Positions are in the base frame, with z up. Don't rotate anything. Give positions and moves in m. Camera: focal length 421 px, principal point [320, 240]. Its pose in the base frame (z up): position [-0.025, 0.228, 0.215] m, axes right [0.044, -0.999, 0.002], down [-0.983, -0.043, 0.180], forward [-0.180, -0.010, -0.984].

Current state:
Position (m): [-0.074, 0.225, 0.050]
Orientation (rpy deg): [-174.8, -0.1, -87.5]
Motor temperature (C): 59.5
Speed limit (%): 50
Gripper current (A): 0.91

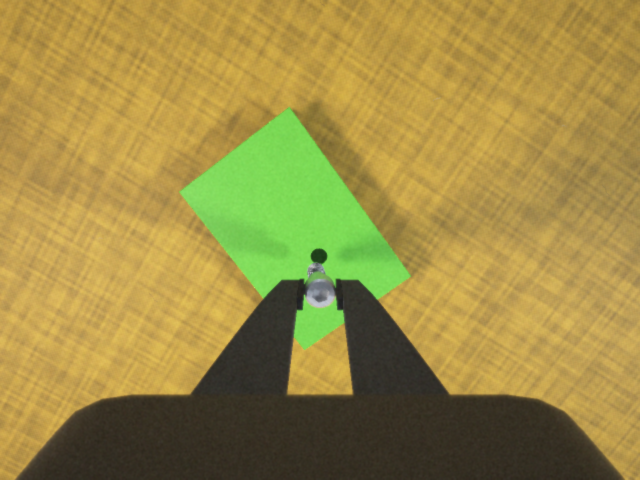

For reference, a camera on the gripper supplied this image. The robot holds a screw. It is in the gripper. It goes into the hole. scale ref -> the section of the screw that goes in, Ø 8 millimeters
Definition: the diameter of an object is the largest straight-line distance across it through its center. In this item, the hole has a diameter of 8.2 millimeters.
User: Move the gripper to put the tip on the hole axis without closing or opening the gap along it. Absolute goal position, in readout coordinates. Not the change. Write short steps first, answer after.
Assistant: Now at [-0.074, 0.225, 0.050]
Move by [0.003, -0.001, 0.000]
x: -0.074 + 0.003 = -0.071
y: 0.225 - 0.001 = 0.224
z: 0.050 + 0.000 = 0.050
Final answer: [-0.071, 0.224, 0.050]

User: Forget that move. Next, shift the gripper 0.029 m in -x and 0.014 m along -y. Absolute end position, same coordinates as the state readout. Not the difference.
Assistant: [-0.103, 0.211, 0.050]
